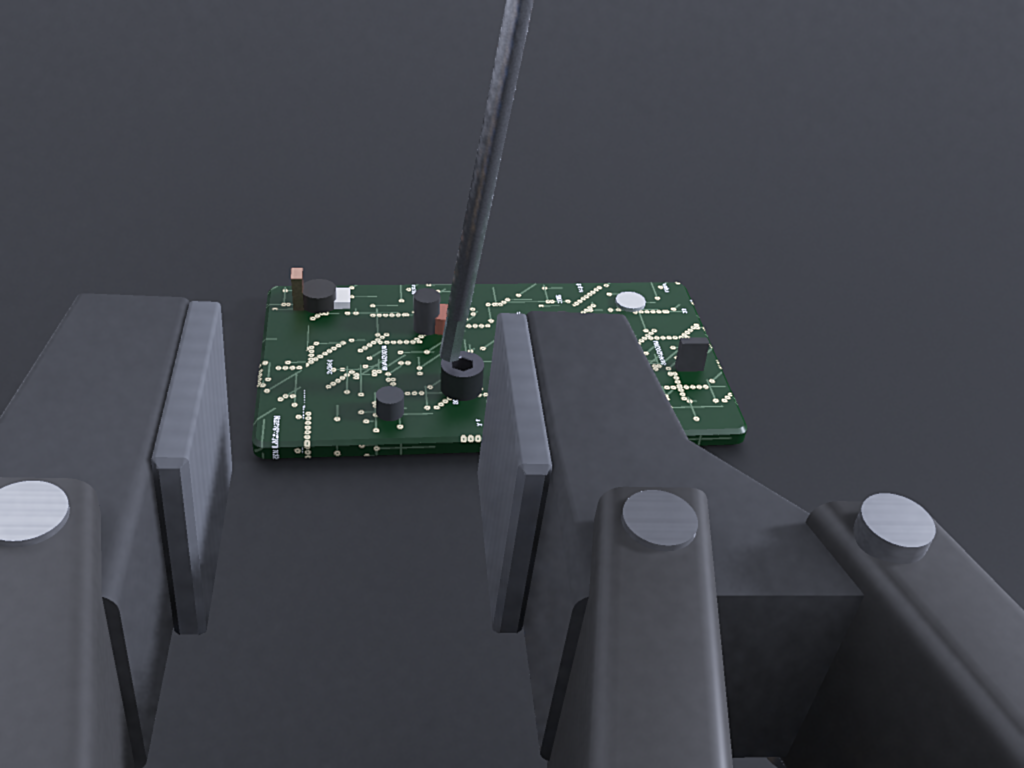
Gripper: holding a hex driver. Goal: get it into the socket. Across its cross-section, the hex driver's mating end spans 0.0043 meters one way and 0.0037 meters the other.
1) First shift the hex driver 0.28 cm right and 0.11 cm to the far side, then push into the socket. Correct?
Not yet. Tilt the hex driver's top 7 deg left, pivoting on its leading end. Then make that move, and guide it straight in.
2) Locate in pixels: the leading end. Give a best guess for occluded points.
x=448, y=356
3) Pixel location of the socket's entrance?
x=462, y=363
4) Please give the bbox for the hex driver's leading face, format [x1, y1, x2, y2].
[439, 350, 458, 363]
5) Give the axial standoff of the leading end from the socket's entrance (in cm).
0.24
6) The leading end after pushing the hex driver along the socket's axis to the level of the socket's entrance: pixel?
x=448, y=366
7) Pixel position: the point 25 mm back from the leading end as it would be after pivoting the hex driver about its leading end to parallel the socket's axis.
x=452, y=247
